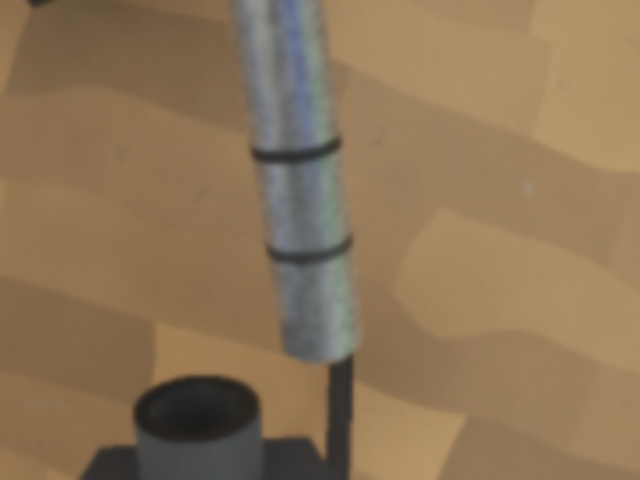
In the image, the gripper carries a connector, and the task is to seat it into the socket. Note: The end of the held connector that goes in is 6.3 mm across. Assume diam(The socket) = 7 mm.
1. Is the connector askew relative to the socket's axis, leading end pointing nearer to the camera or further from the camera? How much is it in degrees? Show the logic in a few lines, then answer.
If it were straight, the connector would be seen about 61° from end-on
It's seen about 58° from end-on
Its back end leans 61 - 58 = 3° nearer to the camera, so its leading end points further from the camera
Final answer: 3° further
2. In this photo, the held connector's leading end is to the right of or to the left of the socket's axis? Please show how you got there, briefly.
Leading end at (322, 349), socket at (196, 407)
Gap along the axis ≈ 3.4 mm
Pushed straight in, it lands at (323, 387)
Its miss has a component of 127.7 px to the right
Scale that way ≈ 12.81 px/mm
Offset = 127.7 / 12.81 = 10.0 mm
Final answer: right
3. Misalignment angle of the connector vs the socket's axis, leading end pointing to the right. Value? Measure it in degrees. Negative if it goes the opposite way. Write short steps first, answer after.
Leading end at (322, 349)
20 mm back along its center line: (289, 100)
If it were straight, that would be at (315, 93)
The difference has a component of 27.8 px to the left
At about 14.61 px/mm, that's 27.8 / 14.61 = 1.9 mm
Its back end leans asin(1.9 / 20) = 5° that way, so its leading end points to the right
Final answer: +5
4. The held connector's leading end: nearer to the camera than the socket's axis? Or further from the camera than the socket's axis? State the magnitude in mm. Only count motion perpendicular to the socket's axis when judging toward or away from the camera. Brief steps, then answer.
Leading end at (322, 349), socket at (196, 407)
Gap along the axis ≈ 3.4 mm
Pushed straight in, it lands at (323, 387)
Its miss has a component of 13.2 px further from the camera
Scale that way ≈ 6.7 px/mm
Offset = 13.2 / 6.7 = 2.0 mm
Final answer: 2.0 mm further
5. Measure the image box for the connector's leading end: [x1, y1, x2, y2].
[294, 334, 351, 365]
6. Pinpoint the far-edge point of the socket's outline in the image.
(198, 384)
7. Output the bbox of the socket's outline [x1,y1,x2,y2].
[151, 384, 241, 432]
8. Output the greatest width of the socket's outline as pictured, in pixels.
90
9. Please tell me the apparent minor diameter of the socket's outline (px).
48
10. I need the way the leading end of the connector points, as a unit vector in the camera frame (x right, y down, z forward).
[0.16, 0.85, 0.50]
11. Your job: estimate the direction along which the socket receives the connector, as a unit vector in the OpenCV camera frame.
[0.07, 0.89, 0.45]
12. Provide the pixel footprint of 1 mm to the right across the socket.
12.9
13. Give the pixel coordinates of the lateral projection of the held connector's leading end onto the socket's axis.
(193, 369)
